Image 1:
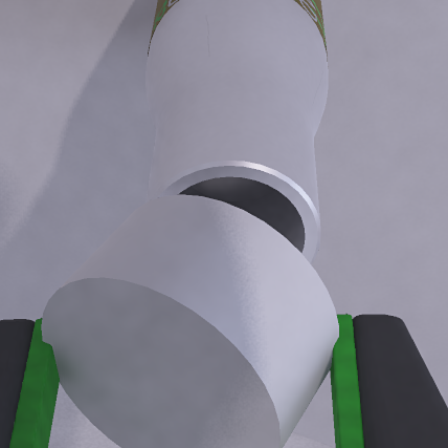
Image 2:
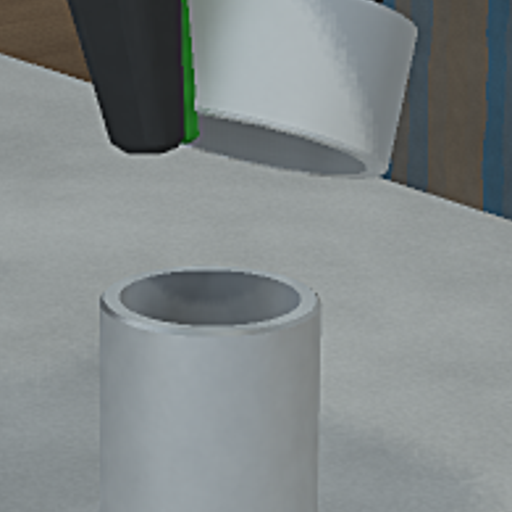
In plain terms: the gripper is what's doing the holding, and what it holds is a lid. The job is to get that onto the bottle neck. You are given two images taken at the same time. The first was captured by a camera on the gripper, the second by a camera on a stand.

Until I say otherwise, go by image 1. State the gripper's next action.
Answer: Swing the lid's rear end 27° to the right and 3° nearer to the camera, pivoting on its leading end. Move the lid 3.7 mm further from the camera. Then slide it straight on.
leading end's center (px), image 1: [225, 299]
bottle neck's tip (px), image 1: [231, 238]
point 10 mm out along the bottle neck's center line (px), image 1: [229, 302]
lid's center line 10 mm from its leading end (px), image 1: [167, 373]
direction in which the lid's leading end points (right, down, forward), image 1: [0.45, -0.60, 0.66]
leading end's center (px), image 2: [251, 143]
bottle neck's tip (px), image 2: [210, 297]
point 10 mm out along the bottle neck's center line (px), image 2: [211, 181]
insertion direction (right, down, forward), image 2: [0.01, 0.97, 0.25]
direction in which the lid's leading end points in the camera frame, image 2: [-0.23, 0.96, -0.15]
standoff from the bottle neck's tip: 13.7 mm
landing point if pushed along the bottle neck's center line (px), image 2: [249, 304]
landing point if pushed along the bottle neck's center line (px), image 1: [228, 208]
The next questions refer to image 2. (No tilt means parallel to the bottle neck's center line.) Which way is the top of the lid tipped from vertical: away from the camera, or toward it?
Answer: away
